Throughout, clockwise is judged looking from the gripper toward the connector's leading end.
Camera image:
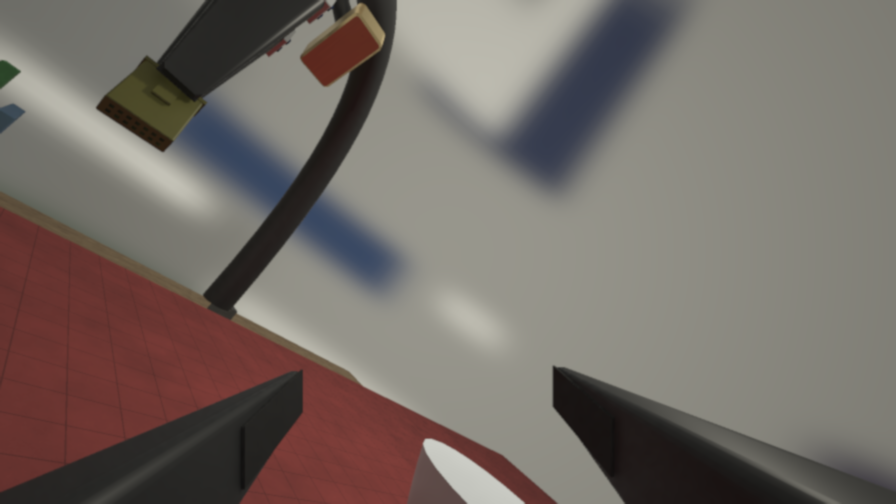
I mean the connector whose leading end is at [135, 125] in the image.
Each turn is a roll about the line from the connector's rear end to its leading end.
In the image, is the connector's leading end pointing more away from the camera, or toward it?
Toward
